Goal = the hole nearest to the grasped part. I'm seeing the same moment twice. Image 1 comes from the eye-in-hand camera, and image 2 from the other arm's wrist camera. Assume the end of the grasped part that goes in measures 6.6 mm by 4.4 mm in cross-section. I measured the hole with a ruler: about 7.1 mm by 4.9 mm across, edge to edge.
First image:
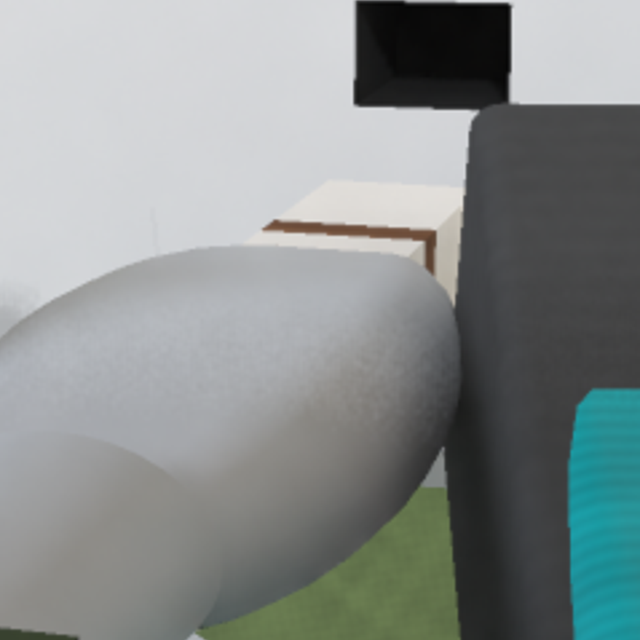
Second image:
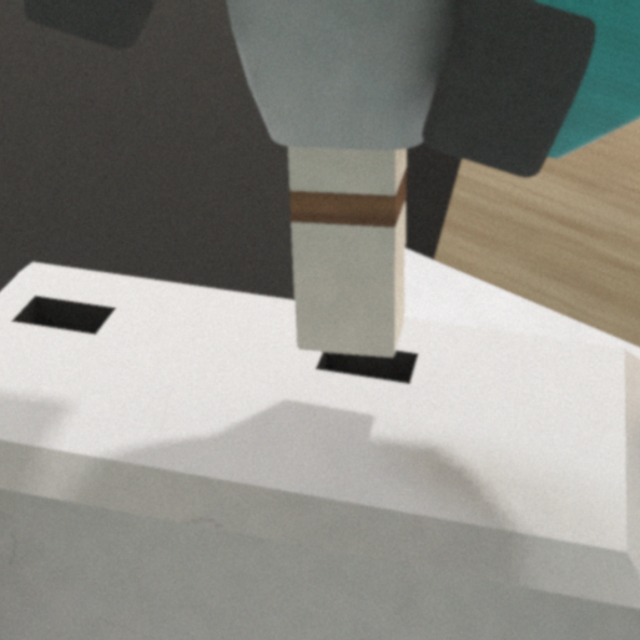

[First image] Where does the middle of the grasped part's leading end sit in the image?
(404, 232)
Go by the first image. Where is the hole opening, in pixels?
(432, 55)
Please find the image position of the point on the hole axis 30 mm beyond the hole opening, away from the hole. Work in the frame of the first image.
(327, 130)
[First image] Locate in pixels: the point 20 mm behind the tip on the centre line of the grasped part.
(287, 339)
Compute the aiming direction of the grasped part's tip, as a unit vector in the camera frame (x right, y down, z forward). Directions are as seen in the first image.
[0.32, -0.12, 0.94]
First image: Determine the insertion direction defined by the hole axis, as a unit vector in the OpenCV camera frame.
[0.24, -0.07, 0.97]
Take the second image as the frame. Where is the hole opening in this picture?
(367, 361)
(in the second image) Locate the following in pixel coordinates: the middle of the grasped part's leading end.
(351, 337)
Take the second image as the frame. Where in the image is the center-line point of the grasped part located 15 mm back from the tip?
(347, 129)
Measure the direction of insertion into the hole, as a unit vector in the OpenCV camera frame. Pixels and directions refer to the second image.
[-0.03, 0.86, 0.50]
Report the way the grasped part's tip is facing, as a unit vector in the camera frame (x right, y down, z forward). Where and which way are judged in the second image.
[0.07, 0.85, 0.52]
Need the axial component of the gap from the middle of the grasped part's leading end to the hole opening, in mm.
6
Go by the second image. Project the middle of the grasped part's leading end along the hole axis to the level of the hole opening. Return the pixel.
(345, 408)
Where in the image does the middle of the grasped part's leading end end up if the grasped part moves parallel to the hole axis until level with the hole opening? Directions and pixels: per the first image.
(421, 213)
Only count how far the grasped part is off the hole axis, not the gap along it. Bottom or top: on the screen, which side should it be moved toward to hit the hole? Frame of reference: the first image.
top
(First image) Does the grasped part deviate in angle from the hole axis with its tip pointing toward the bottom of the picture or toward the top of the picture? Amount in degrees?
2.8° up
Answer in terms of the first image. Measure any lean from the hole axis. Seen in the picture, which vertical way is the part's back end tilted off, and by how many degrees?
Down, 2.8°
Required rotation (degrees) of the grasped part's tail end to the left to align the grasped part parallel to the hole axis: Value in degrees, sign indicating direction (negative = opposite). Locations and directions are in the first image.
-4.8
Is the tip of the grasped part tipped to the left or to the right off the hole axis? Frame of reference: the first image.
Right
